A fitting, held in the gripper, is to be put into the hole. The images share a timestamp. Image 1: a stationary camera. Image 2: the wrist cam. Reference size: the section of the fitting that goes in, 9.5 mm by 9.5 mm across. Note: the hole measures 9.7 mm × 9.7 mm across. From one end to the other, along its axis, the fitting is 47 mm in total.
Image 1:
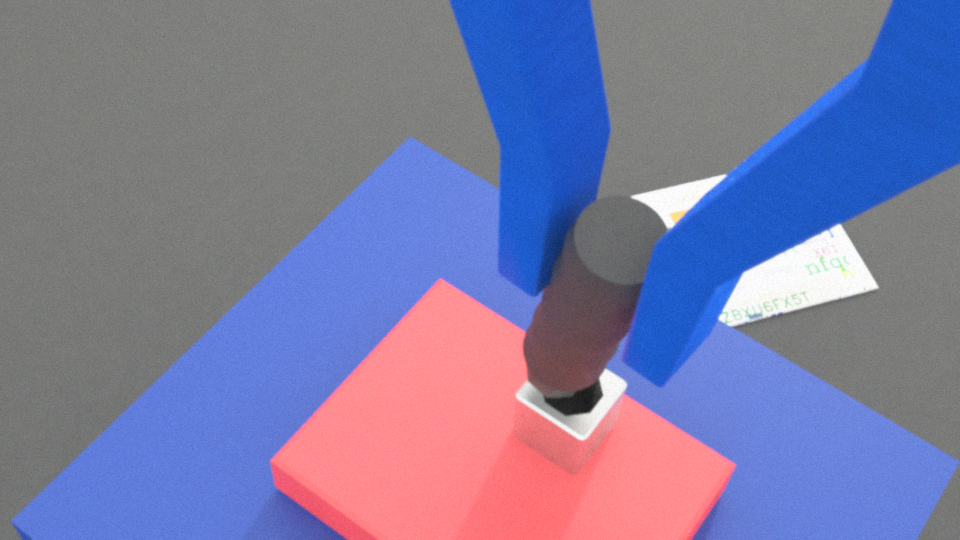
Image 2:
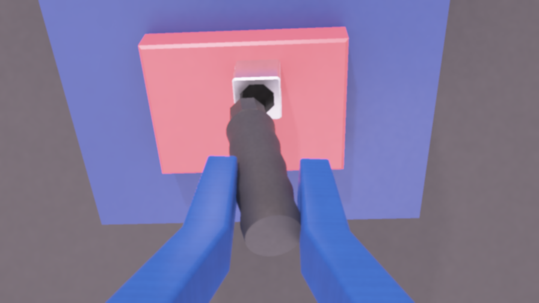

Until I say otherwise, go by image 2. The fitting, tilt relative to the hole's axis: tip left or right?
Left
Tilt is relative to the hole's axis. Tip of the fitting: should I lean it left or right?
Right.
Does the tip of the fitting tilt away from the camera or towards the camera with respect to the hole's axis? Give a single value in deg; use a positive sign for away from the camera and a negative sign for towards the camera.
-4.4
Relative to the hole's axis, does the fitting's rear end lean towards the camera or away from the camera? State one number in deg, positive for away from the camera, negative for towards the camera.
4.4
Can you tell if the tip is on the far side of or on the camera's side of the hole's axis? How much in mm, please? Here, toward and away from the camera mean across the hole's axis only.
Far side, 1.7 mm
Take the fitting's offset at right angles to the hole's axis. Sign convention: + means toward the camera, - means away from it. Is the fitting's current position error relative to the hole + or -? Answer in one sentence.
The error is -.
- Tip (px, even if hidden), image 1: (555, 369)
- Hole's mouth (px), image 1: (572, 388)
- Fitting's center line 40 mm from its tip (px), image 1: (610, 263)
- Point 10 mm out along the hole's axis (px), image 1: (578, 355)
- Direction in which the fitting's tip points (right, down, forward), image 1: [-0.12, 0.41, 0.90]
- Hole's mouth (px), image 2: (257, 99)
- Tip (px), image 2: (246, 111)
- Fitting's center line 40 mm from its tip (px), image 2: (268, 212)
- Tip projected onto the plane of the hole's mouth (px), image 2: (247, 104)
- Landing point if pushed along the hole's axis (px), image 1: (552, 384)
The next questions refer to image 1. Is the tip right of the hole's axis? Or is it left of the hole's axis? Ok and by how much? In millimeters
Left, 3.1 mm
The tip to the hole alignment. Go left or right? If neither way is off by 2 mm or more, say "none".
Right
